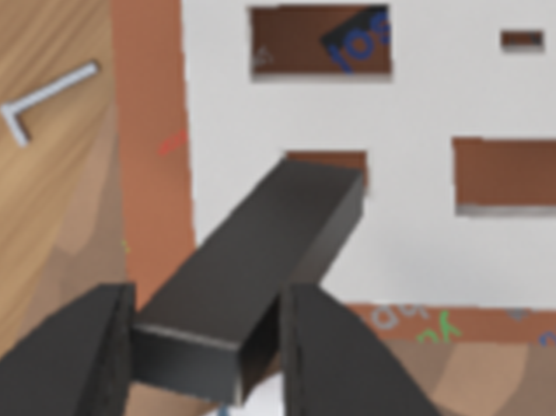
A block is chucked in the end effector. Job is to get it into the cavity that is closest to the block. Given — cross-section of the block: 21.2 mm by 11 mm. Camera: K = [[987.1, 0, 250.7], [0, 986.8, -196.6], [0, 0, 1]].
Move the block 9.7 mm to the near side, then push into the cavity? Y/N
No. That move goes the wrong way. Tilt the block's tail end 13° right, pivoting on its leading end. Twist it 2° counterclockwise, as seen from its tail end. Shift the block 9.7 mm to the far side. Then slide it straight in.
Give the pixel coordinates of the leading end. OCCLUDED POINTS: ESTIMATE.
(322, 184)
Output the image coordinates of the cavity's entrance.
(325, 175)
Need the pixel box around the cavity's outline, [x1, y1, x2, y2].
[282, 152, 369, 199]
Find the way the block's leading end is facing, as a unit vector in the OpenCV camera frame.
[0.37, -0.03, 0.93]
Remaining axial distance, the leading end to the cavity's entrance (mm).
26.9 mm
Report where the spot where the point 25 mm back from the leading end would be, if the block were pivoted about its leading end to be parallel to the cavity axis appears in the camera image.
(313, 234)
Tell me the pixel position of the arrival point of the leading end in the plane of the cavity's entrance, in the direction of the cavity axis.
(331, 141)
